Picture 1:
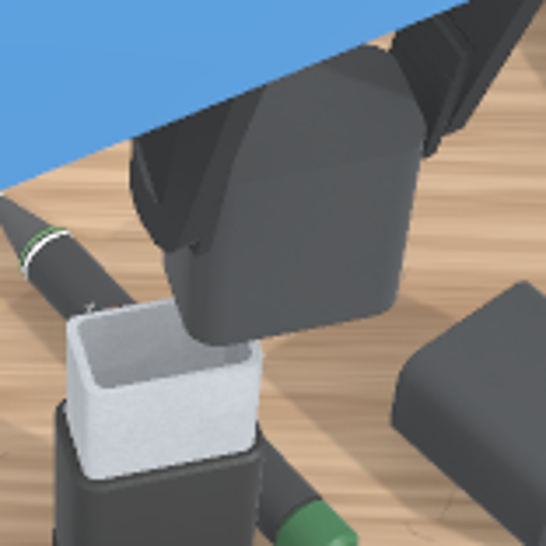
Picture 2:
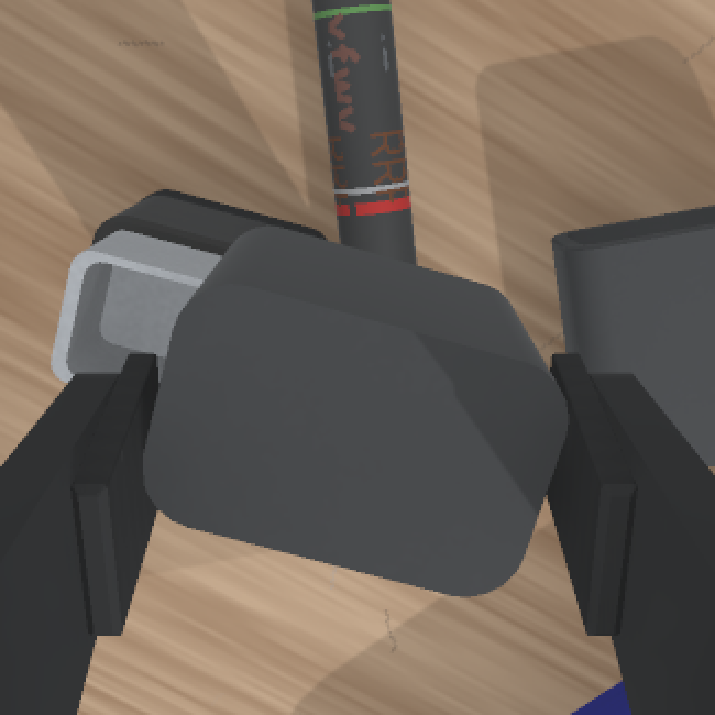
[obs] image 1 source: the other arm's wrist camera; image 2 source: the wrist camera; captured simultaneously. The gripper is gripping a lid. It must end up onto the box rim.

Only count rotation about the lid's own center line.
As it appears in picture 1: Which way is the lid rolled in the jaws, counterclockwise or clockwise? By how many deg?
15° clockwise
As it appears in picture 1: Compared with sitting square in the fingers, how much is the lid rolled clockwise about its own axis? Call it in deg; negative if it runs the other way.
15
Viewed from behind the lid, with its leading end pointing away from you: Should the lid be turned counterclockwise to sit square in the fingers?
yes
